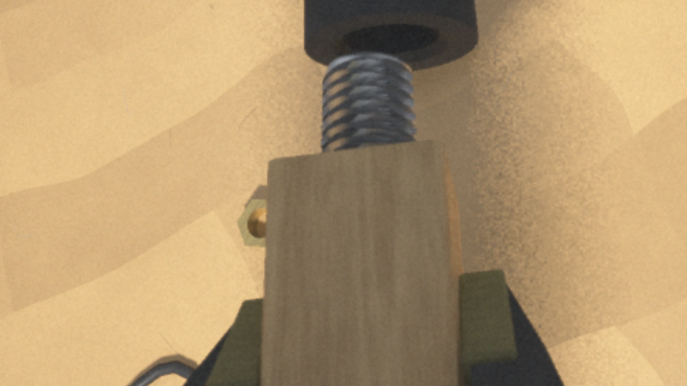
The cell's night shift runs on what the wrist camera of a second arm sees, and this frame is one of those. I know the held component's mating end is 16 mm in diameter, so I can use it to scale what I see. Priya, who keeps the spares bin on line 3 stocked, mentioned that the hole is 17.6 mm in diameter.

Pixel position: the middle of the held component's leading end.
[367, 74]

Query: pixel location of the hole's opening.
[391, 46]

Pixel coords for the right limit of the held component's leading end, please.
[409, 73]

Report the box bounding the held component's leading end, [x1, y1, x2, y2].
[325, 51, 409, 96]

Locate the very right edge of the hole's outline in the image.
[440, 43]

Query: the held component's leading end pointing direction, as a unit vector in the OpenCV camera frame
[-0.07, -0.79, 0.61]

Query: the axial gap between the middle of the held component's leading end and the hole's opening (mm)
5.7

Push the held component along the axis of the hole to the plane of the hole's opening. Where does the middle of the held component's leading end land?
[366, 43]

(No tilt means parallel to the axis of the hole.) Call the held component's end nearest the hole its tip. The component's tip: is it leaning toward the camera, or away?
away

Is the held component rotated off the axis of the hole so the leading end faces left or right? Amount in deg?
1 degree right

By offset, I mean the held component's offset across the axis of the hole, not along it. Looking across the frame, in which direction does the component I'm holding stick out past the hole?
To the left.
